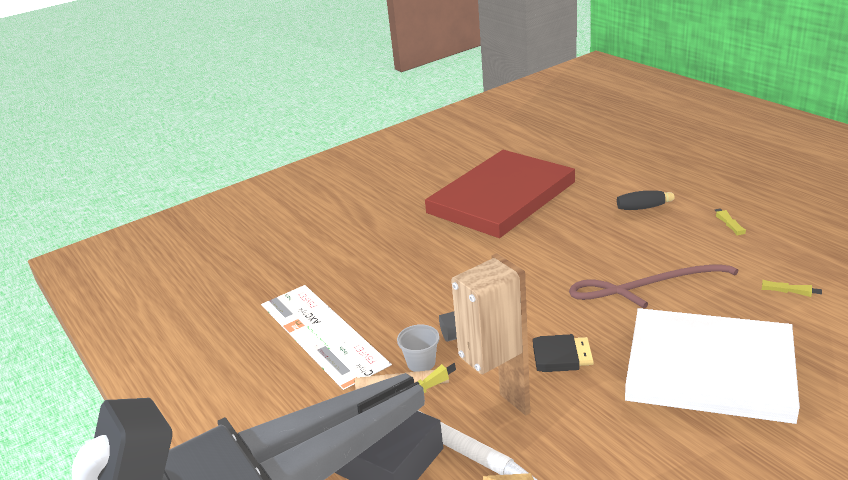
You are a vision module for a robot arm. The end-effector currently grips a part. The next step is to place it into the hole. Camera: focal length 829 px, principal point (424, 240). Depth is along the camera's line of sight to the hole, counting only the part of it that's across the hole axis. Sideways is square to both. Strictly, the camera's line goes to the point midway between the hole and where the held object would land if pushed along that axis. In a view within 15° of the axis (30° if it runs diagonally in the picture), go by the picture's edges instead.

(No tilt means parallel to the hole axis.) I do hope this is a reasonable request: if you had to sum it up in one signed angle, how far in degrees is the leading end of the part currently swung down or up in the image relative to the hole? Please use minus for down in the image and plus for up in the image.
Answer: +4°
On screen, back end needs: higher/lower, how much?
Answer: Higher, 4°
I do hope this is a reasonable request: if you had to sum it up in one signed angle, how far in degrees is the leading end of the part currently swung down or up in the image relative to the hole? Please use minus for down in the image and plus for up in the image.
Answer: +4°
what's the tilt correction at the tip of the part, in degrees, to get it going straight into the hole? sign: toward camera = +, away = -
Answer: -6°
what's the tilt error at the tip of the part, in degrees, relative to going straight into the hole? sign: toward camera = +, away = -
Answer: +6°
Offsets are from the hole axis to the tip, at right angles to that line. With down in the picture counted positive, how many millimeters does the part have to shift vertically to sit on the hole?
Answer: -7.4 mm
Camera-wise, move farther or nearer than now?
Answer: Nearer
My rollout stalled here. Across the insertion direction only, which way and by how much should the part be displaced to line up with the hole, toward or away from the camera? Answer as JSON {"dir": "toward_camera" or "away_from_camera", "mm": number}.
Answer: {"dir": "toward_camera", "mm": 7.7}
